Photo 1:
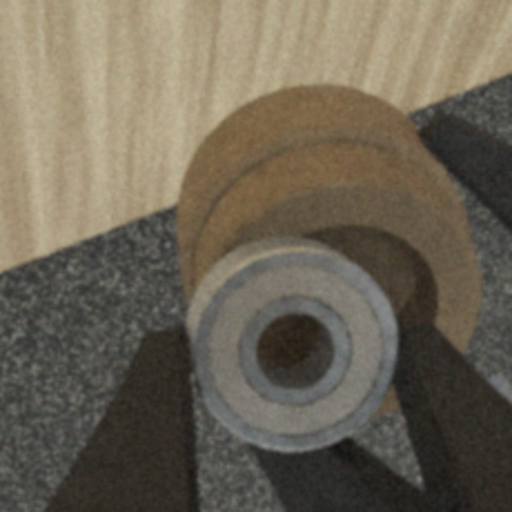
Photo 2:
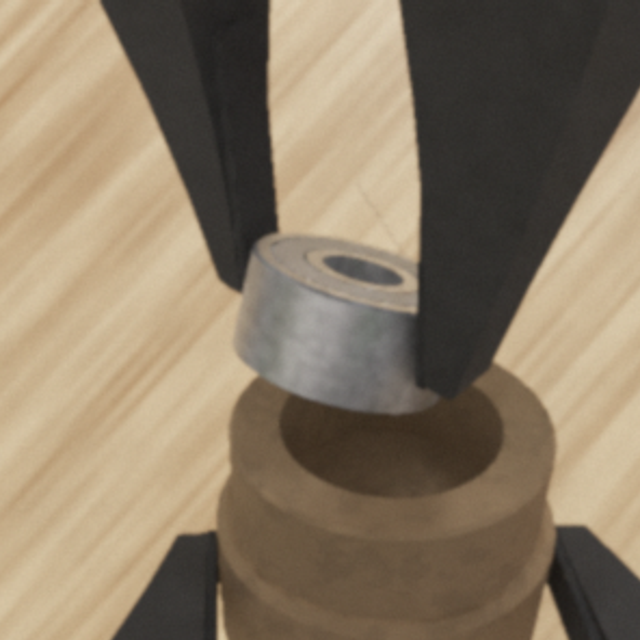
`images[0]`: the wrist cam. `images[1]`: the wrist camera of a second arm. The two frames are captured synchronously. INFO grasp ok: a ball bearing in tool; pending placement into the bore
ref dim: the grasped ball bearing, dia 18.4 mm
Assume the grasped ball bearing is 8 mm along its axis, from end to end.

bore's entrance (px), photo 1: (341, 311)
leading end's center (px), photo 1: (282, 332)
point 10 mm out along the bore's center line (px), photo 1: (359, 368)
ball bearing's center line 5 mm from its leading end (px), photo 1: (289, 343)
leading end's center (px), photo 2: (336, 364)
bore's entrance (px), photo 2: (390, 423)
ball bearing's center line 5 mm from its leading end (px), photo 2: (352, 309)
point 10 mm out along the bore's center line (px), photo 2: (398, 322)
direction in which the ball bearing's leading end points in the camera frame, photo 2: [-0.22, 0.85, 0.49]
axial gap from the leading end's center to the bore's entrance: 0.0032 m
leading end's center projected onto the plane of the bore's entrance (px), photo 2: (335, 394)
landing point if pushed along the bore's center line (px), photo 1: (278, 315)
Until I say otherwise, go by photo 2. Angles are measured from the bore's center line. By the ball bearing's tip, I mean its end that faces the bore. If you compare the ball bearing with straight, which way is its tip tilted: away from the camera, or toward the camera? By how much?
Toward the camera, 14.9 degrees
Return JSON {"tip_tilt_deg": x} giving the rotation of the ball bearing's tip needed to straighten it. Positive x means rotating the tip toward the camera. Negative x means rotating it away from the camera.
{"tip_tilt_deg": -14.9}
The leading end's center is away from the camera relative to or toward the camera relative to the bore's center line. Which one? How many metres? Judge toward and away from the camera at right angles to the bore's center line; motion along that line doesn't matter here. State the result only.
away, 0.0038 m
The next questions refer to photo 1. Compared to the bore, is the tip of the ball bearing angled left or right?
Left.
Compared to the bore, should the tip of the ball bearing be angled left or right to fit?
Right.
